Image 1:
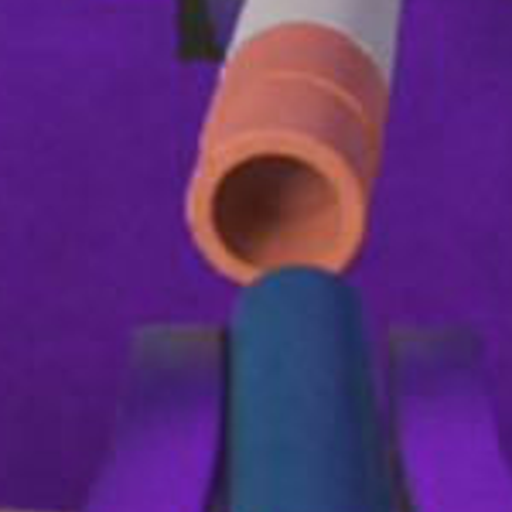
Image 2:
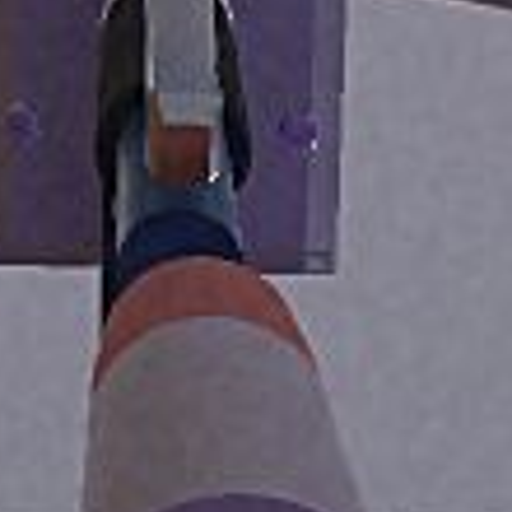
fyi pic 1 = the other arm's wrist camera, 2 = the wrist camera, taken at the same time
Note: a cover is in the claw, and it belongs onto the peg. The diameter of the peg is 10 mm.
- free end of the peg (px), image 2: (179, 269)
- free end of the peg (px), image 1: (299, 324)
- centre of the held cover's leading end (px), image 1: (276, 213)
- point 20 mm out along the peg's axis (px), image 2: (184, 347)
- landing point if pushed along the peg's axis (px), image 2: (195, 287)
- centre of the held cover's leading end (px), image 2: (200, 353)
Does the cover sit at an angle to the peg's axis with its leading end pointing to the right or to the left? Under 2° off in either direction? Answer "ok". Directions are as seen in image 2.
ok
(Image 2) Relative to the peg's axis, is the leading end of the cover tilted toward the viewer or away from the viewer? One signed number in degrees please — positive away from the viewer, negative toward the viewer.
6
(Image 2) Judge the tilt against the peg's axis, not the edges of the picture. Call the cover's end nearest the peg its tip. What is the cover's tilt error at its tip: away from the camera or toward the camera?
The tip is off by 6° away from the camera.
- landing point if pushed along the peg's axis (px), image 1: (278, 308)
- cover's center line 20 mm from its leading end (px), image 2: (208, 416)
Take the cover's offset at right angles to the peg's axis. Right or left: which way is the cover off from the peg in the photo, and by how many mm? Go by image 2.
Right, 1.1 mm
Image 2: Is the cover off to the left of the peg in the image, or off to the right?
It's off to the right.
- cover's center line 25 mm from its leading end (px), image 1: (301, 101)
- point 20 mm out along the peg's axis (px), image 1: (293, 211)
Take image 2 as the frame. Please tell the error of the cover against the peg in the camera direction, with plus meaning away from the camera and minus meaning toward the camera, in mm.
+1.6 mm
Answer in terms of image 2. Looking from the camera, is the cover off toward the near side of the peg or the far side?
Far side
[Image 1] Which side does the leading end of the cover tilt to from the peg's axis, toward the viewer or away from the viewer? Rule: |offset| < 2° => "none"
none
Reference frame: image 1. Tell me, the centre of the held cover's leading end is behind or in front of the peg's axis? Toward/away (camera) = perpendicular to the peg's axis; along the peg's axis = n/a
in front
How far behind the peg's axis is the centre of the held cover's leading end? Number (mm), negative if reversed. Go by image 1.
-1.3
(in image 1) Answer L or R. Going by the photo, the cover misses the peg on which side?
L
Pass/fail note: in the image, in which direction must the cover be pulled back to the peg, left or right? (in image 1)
Right
